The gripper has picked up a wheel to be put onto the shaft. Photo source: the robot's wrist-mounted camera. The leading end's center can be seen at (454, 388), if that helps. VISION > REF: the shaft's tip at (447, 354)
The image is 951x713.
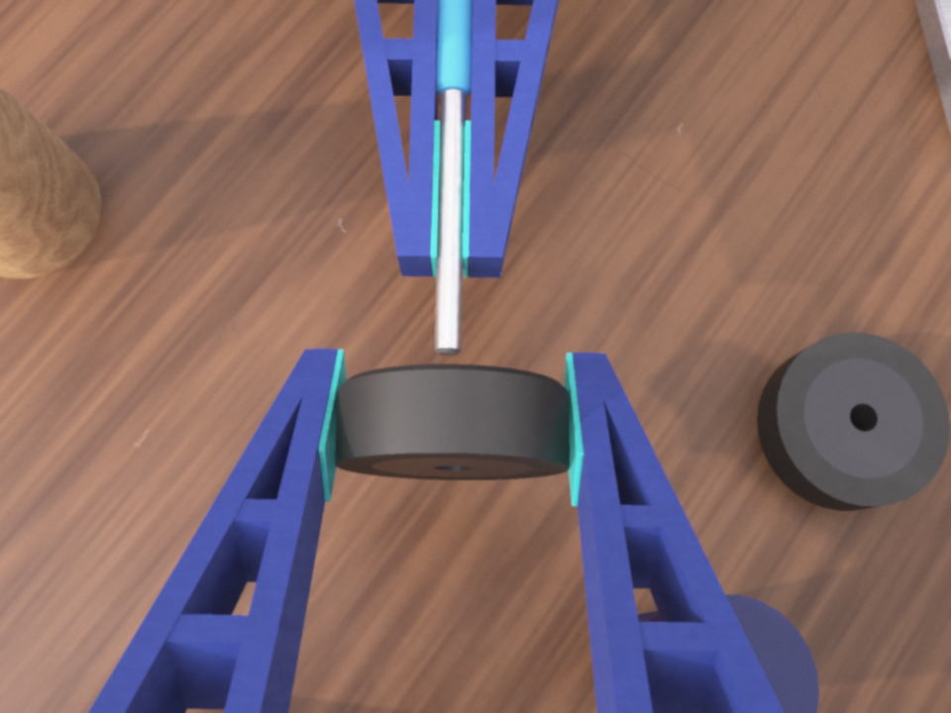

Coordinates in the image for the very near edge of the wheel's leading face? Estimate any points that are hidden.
(455, 362)

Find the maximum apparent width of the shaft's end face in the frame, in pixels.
19

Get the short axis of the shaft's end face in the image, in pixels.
4

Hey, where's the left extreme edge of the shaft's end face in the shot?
(438, 354)

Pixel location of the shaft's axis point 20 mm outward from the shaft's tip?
(444, 513)

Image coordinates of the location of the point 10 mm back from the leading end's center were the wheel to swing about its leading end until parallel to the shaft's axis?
(452, 466)

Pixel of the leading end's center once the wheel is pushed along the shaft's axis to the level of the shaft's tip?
(454, 355)

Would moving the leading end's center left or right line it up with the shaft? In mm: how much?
1 mm left

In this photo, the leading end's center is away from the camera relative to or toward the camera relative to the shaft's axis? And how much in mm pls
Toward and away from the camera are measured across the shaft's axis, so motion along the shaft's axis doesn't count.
1 mm away
